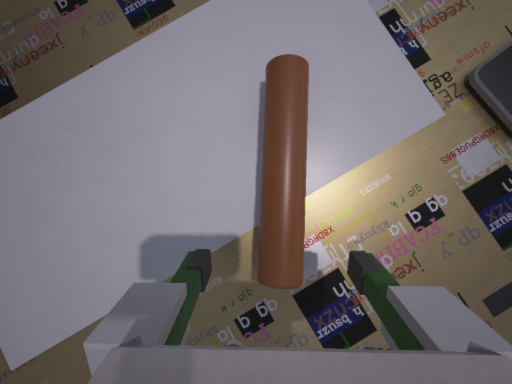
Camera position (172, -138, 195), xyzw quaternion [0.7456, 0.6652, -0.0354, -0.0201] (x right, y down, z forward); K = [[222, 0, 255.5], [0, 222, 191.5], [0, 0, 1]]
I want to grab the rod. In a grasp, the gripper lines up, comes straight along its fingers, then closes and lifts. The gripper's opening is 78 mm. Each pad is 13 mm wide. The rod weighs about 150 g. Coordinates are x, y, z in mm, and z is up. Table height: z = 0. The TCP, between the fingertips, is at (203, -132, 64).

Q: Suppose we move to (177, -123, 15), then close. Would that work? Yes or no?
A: Yes

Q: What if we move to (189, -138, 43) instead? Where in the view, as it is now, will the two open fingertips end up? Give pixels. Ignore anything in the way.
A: (207, 234) and (323, 235)

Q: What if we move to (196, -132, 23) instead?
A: (222, 239) and (325, 240)

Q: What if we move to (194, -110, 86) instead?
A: (244, 248) and (410, 249)

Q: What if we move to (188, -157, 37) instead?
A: (183, 234) and (294, 235)

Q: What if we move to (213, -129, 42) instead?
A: (224, 268) and (341, 269)

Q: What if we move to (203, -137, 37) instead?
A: (212, 252) and (324, 253)

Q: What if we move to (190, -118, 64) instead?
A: (233, 235) and (369, 236)
